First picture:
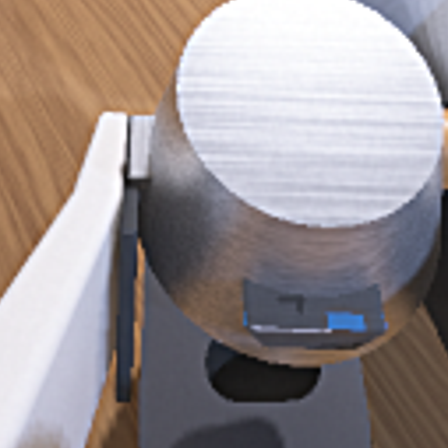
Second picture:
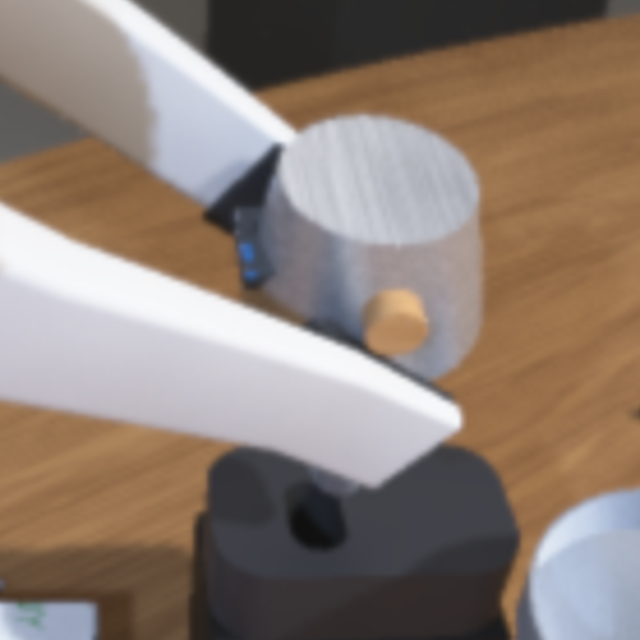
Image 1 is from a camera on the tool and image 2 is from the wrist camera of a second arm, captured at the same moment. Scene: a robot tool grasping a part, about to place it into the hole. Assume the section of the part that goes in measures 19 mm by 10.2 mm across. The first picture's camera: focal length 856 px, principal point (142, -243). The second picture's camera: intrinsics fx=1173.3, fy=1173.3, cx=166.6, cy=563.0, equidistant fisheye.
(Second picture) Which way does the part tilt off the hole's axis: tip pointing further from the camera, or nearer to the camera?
further
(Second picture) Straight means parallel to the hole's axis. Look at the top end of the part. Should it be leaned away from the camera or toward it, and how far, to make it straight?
Away from the camera, 11 degrees
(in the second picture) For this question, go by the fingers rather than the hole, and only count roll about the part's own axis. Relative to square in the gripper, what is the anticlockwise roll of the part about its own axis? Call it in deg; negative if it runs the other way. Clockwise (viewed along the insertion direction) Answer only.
0
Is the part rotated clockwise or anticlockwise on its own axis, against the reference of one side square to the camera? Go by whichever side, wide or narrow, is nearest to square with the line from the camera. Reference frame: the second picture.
anticlockwise
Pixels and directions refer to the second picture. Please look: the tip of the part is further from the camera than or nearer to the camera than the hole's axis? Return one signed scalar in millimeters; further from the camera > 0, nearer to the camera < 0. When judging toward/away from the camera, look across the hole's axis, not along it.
0.4
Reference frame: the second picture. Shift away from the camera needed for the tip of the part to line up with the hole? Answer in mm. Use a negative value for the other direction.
-0.4
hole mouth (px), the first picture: (262, 362)
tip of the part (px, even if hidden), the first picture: (253, 312)
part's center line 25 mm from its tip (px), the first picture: (269, 249)
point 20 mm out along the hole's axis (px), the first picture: (251, 314)
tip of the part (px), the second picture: (334, 457)
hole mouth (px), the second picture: (315, 514)
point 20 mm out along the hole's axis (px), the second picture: (327, 439)
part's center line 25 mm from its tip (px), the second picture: (348, 370)
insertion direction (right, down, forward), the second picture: [-0.03, 0.68, 0.73]
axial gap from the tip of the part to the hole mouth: 15.6 mm
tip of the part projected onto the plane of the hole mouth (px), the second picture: (324, 514)
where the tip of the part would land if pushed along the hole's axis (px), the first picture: (262, 349)
